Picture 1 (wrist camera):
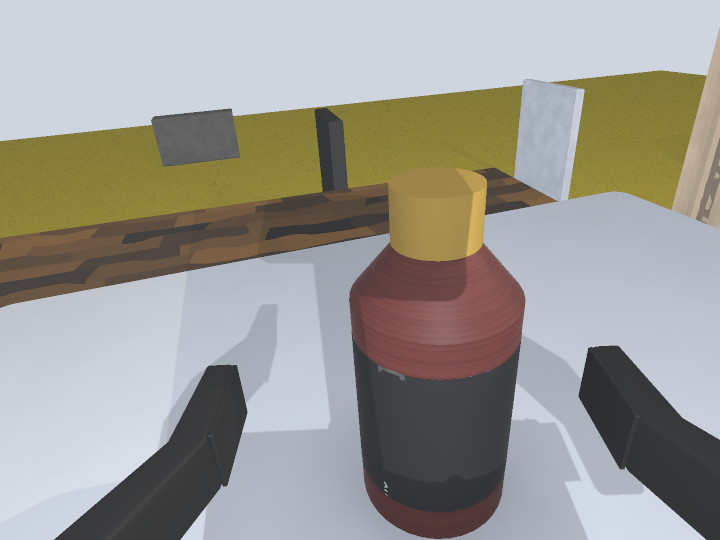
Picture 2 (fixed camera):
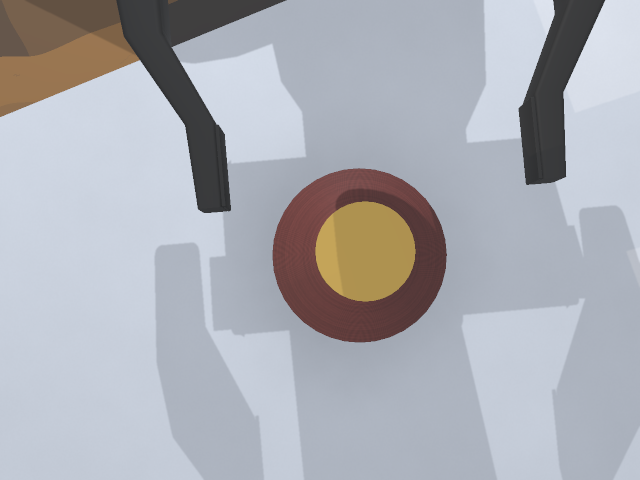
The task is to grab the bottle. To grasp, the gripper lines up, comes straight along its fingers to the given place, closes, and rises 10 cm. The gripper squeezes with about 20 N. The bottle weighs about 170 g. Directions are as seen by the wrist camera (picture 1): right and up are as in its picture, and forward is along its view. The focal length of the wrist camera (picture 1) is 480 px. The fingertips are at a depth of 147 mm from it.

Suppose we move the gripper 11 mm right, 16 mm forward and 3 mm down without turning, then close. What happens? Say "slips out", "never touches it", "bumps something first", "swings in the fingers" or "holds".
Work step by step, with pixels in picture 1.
Open fingertips: [286, 387] and [594, 372]
Their height above the table: 57 mm
Way in: clear.
The fingers overlap it by 20 mm from their tips.
Width at the pads: 52 mm
Once gripped, the pads press on it about 20° from head-on.
Weight: about 170 g
Center of mass: [433, 375]
The pads can hold that.
Answer: holds
